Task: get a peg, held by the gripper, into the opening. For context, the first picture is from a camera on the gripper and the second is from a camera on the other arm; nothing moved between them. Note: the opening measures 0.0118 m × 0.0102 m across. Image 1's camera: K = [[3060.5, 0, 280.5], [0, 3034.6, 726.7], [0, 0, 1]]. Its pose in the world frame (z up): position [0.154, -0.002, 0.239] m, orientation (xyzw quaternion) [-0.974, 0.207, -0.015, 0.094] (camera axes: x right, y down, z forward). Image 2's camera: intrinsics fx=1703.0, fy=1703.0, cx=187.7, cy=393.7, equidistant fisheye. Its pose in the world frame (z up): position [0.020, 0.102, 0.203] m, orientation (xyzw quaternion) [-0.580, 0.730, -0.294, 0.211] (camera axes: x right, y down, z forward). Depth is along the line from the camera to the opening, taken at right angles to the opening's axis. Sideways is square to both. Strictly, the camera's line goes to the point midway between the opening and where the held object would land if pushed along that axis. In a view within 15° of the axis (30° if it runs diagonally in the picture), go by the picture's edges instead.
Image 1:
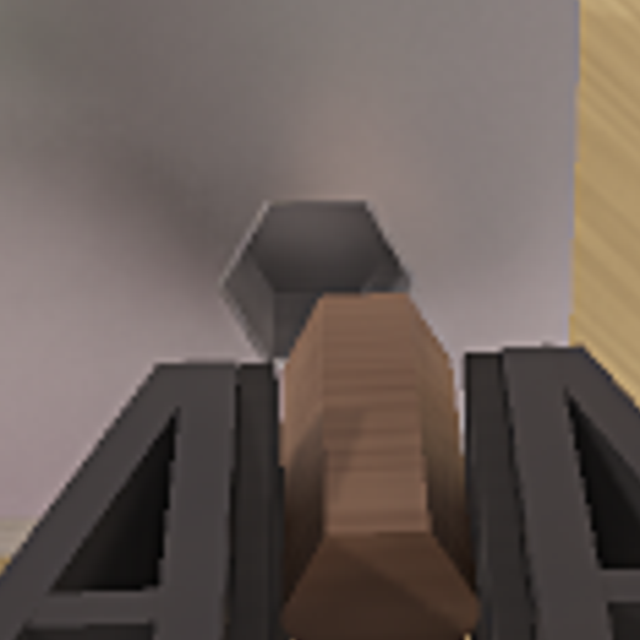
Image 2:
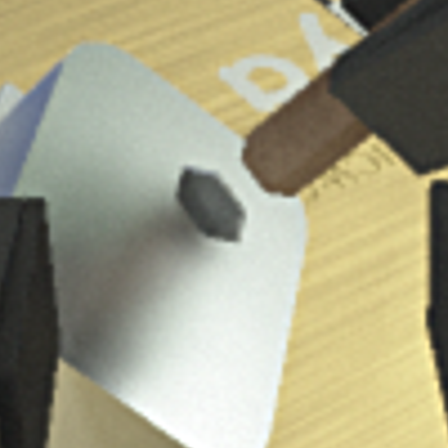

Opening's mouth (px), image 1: [318, 285]
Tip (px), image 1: [367, 363]
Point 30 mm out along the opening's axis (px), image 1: [320, 459]
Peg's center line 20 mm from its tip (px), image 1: [374, 486]
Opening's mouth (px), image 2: [211, 203]
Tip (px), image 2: [268, 166]
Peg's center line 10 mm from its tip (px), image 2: [320, 125]
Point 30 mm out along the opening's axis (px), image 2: [369, 76]
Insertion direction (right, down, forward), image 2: [-0.62, 0.45, 0.65]
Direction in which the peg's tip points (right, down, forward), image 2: [-0.62, 0.45, 0.65]
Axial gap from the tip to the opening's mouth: 0.82 cm
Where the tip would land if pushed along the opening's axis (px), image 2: [228, 199]
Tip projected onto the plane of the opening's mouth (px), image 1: [364, 320]
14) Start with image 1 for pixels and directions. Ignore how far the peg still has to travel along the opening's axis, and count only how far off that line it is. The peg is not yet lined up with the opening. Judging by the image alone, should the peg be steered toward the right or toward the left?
Toward the left
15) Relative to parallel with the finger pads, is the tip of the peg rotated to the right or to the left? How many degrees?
0°
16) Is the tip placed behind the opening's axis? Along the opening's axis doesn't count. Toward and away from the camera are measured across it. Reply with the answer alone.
Yes
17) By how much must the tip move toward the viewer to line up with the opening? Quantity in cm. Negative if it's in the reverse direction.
0.24
